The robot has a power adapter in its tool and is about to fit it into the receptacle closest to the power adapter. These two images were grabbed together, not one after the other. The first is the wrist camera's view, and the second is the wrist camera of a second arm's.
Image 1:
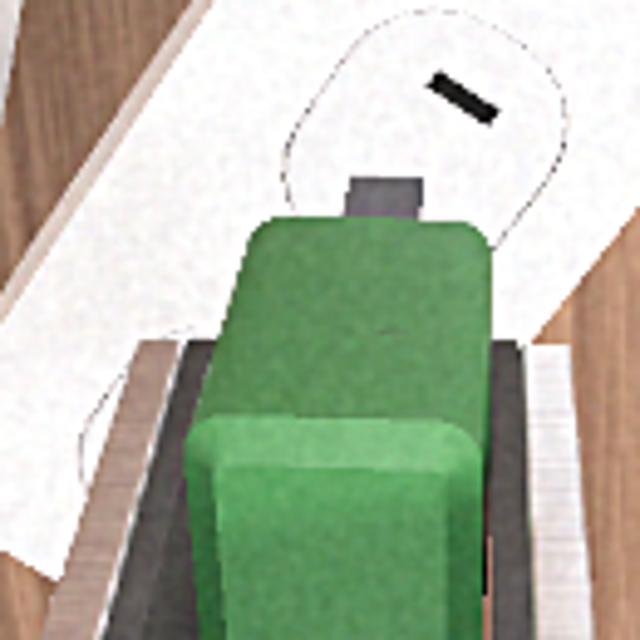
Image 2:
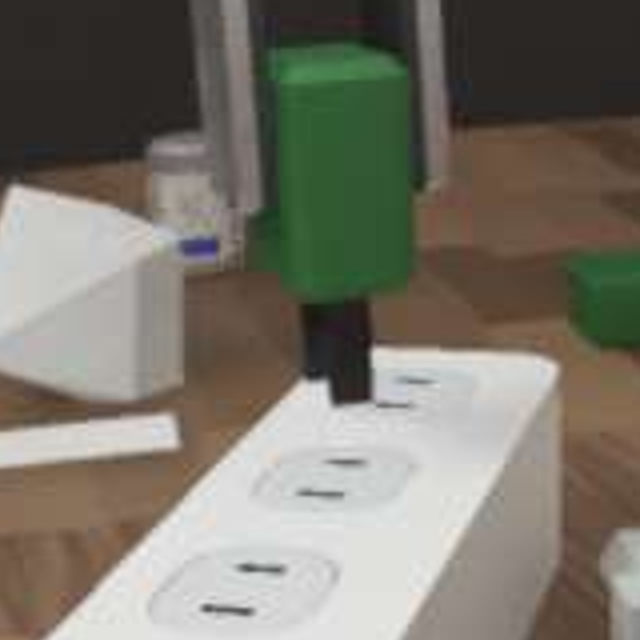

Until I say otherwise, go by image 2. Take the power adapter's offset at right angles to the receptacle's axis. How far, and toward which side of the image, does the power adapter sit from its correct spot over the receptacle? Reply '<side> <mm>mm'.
right 1.4mm
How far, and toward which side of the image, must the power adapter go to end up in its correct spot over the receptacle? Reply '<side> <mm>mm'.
left 1.4mm
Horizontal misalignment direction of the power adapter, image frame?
right
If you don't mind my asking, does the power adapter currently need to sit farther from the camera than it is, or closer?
closer
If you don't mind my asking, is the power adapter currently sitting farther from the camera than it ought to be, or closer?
farther
